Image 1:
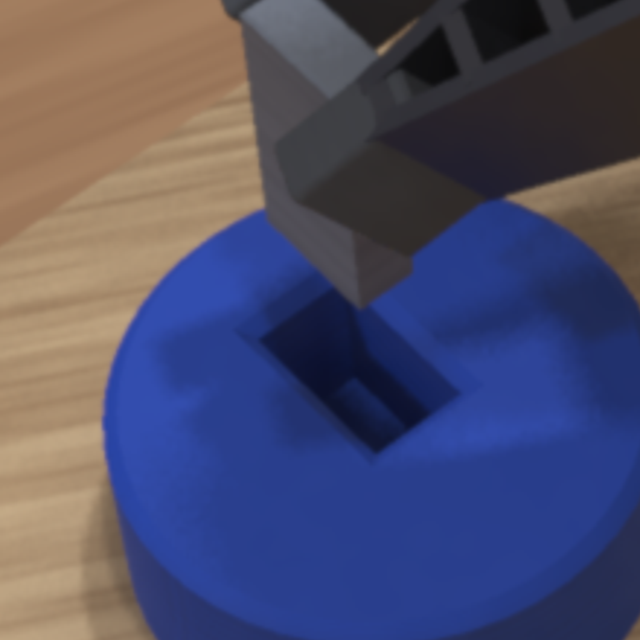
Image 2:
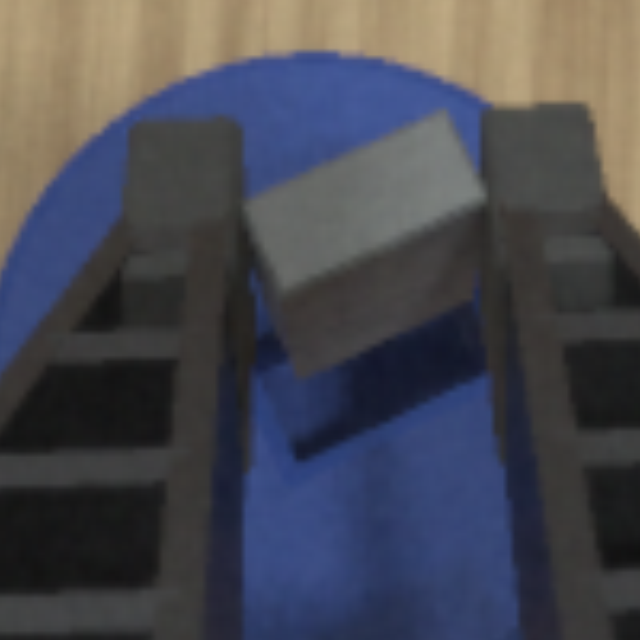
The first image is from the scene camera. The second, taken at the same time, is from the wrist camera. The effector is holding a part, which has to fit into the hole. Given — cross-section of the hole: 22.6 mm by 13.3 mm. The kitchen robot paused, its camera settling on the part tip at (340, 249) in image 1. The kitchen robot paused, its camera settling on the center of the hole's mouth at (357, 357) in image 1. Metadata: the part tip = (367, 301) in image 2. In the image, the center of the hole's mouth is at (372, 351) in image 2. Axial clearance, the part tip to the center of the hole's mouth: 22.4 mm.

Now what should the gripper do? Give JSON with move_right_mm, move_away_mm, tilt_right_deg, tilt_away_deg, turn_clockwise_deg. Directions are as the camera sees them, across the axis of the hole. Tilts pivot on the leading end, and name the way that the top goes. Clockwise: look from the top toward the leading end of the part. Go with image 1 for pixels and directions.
{"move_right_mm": 0.5, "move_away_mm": 0.4, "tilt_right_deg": 0, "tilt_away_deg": 0, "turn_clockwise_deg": 0}

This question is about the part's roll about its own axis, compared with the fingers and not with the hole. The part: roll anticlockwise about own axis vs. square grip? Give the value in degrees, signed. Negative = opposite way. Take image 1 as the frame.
+23
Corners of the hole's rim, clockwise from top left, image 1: (255, 330), (341, 270), (461, 384), (374, 446)
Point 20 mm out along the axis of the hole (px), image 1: (345, 258)
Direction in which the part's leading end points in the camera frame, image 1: [-0.01, 0.59, 0.81]
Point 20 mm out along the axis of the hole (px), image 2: (371, 312)
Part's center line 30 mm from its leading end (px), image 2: (364, 227)
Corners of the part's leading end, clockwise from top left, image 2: (270, 305), (431, 229), (465, 297), (302, 374)
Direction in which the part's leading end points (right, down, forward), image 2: [0.01, 0.36, 0.93]
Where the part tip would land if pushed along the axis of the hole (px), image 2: (369, 345)
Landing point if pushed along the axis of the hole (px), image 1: (353, 360)

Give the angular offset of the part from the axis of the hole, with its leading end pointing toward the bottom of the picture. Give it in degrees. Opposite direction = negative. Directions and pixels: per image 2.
0
